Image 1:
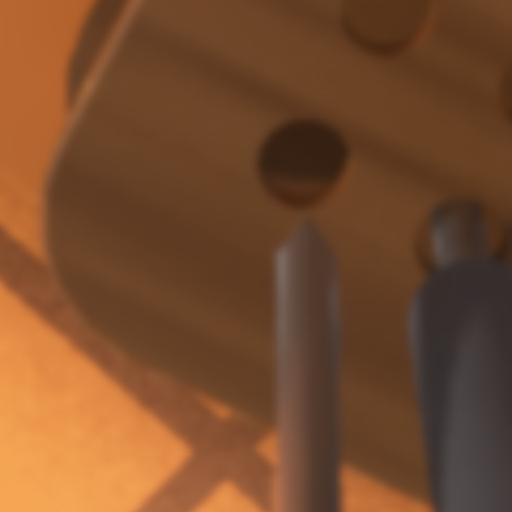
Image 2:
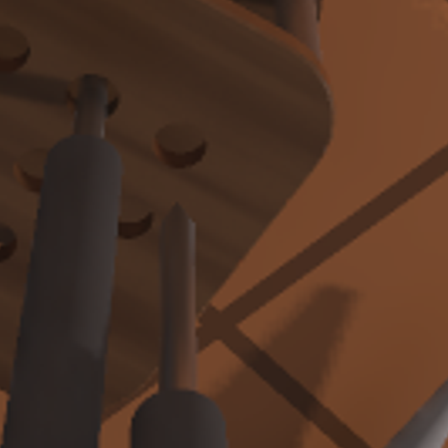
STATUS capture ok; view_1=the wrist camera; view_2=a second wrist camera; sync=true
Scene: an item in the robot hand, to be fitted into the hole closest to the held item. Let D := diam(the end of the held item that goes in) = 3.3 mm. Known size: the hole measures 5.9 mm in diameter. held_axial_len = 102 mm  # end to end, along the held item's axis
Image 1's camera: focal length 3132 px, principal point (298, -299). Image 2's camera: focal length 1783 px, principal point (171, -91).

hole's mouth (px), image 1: (304, 164)
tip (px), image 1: (307, 220)
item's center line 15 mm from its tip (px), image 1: (308, 346)
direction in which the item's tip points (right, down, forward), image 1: [0.00, -0.30, 0.95]
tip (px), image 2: (177, 204)
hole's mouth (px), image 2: (179, 145)
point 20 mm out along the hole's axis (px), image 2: (176, 254)
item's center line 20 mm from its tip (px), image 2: (177, 303)
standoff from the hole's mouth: 11 mm
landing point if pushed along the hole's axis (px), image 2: (179, 146)
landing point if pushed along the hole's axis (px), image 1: (305, 161)

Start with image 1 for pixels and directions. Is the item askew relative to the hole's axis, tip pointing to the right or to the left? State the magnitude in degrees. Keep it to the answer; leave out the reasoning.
1° right

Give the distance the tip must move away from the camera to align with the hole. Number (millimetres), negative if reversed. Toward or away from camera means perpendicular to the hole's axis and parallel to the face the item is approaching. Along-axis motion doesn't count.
0

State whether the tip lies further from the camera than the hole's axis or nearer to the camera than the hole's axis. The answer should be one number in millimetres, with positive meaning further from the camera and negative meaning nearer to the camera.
0

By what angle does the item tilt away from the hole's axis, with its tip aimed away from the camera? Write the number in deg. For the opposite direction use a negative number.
-8

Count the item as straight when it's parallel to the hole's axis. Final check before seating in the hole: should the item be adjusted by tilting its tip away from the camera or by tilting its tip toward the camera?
It should be adjusted by tilting its tip 8° away from the camera.
